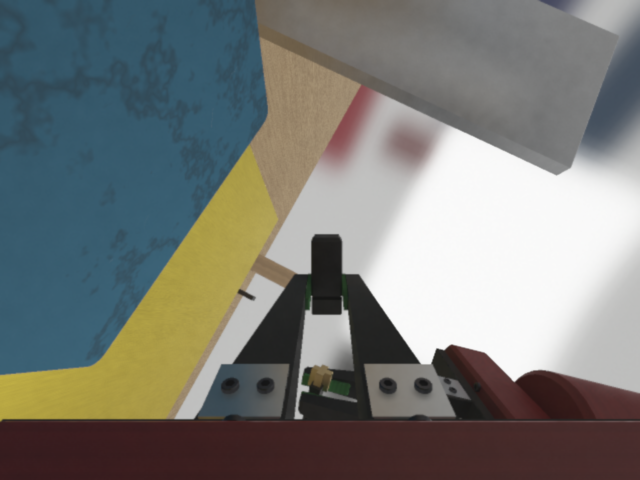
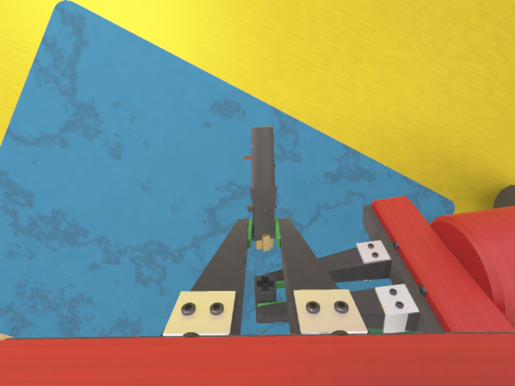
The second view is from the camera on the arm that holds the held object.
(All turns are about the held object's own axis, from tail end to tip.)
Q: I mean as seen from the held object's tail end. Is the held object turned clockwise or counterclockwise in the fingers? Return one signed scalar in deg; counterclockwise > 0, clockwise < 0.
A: 17

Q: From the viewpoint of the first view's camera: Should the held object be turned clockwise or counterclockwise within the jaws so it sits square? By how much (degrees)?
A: 17° counterclockwise
